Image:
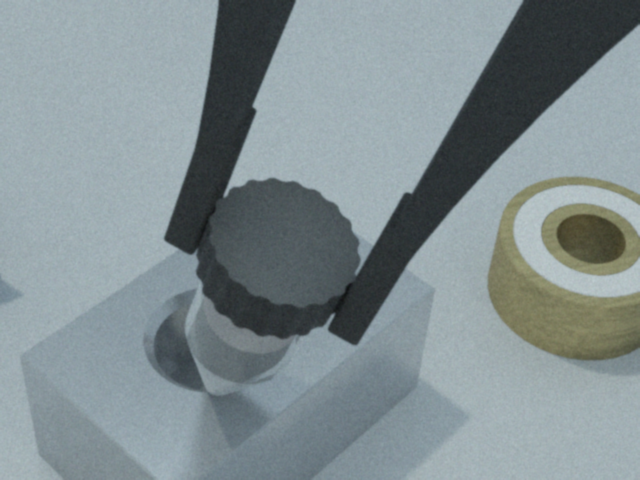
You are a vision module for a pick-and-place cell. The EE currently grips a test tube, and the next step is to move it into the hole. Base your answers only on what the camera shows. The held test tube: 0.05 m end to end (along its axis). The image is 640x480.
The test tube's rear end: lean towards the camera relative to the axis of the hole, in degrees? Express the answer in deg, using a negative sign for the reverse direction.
7.7

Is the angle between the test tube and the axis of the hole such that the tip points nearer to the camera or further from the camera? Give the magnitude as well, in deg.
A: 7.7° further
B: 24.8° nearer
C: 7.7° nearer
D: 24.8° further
A

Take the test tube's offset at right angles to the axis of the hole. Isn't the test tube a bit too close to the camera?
Yes

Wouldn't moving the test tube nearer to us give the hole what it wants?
No

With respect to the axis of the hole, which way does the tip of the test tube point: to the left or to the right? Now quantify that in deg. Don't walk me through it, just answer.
Left, 13.5°

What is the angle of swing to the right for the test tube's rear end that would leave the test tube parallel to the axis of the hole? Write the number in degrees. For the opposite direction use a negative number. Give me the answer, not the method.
-13.5

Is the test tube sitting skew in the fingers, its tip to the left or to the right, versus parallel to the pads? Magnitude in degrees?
0.0°
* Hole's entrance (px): [211, 337]
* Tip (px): [217, 383]
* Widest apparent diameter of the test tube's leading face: 27 px
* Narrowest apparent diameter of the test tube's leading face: 23 px
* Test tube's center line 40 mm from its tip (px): [270, 272]
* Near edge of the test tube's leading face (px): [217, 395]
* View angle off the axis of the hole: 39.2°
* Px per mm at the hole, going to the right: 4.9
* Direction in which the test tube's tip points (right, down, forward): [-0.30, 0.57, 0.76]

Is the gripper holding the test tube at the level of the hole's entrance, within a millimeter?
Yes
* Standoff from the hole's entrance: 1 mm
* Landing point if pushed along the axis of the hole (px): [217, 386]
